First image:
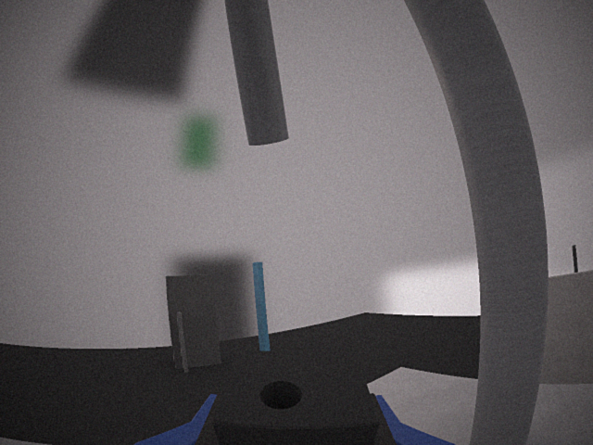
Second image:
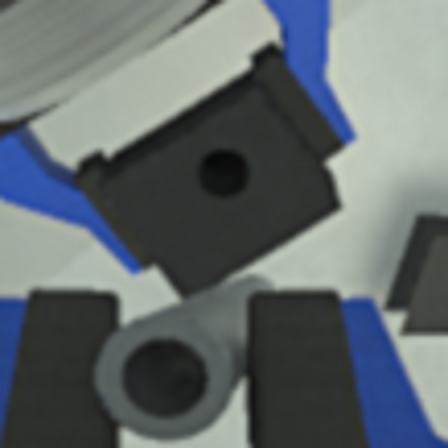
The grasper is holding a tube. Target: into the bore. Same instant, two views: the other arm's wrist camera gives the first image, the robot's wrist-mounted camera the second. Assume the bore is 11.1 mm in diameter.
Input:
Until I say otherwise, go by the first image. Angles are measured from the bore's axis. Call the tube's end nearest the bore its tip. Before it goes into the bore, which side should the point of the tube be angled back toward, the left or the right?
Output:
It should be angled back toward the left.
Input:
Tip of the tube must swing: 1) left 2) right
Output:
1
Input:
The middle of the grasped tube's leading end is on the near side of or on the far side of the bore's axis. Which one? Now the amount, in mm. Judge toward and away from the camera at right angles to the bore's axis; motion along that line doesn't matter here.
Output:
Far side, 6.5 mm
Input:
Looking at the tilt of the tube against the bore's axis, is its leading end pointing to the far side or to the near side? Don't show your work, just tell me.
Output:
Far side
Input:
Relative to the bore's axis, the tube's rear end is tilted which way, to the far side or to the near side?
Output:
Near side
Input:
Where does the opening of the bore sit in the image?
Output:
(280, 394)
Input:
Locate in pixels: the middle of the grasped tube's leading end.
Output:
(268, 140)
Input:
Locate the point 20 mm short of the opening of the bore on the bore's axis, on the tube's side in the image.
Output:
(278, 334)
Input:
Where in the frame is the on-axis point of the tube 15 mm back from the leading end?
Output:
(257, 73)
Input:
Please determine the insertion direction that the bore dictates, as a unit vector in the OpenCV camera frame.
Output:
[0.00, 0.99, 0.16]
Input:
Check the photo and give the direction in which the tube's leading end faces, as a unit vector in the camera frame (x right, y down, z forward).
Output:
[0.14, 0.88, 0.45]
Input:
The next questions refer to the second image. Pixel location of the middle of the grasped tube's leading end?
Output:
(251, 301)
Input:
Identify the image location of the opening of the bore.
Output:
(223, 173)
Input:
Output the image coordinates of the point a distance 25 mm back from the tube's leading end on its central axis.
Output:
(242, 309)
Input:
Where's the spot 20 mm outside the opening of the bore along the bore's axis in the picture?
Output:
(222, 201)
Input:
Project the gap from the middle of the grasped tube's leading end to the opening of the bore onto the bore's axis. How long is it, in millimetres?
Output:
62.9 mm
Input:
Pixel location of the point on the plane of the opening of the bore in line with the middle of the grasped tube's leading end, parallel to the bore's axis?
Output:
(250, 191)
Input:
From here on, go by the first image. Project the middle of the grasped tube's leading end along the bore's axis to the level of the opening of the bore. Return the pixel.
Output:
(274, 379)
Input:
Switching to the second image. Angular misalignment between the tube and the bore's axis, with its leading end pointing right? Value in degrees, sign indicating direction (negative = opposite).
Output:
3.4
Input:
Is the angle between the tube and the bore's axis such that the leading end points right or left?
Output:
Right
